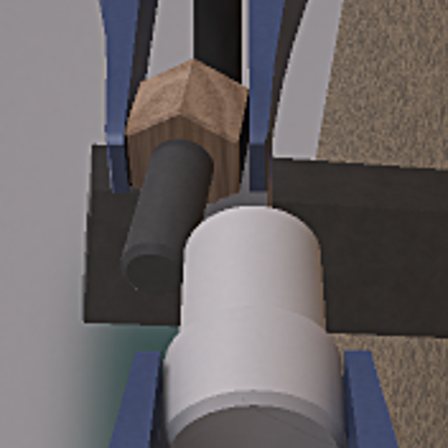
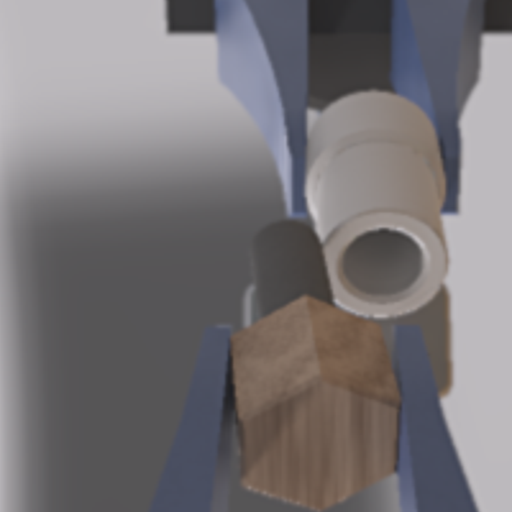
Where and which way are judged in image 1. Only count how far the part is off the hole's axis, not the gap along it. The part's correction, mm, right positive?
12.4 mm
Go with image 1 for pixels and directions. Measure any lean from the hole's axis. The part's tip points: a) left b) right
a
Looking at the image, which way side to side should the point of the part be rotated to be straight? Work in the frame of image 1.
Right
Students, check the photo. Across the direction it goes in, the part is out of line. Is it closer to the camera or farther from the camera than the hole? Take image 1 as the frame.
Farther
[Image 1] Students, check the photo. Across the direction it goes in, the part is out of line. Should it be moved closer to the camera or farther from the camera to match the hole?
Closer
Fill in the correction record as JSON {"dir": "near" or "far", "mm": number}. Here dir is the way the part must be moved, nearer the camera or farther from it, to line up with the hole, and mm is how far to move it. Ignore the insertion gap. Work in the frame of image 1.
{"dir": "near", "mm": 4.4}
